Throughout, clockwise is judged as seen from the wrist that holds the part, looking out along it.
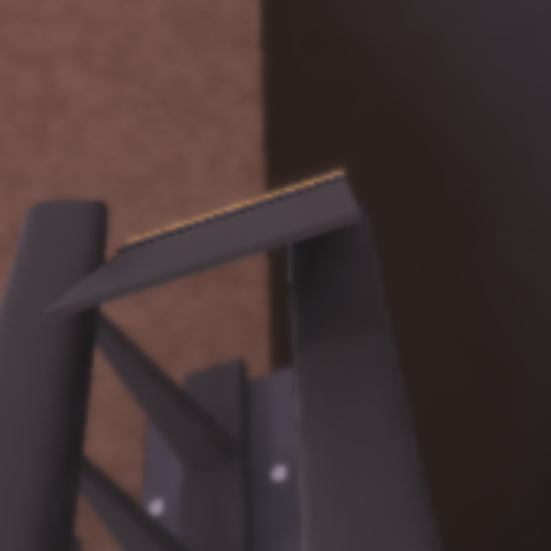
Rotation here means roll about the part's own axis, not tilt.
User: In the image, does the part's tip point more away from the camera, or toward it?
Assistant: Away
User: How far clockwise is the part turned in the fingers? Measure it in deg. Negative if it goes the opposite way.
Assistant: -18
